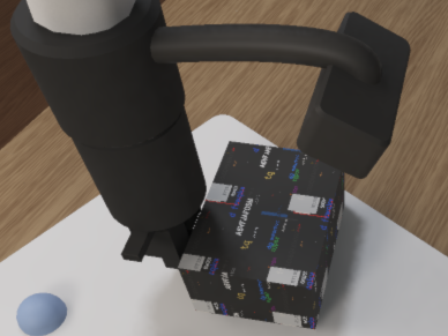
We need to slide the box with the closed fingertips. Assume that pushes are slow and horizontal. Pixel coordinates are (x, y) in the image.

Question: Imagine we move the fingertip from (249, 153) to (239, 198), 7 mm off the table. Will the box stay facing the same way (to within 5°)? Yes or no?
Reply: No
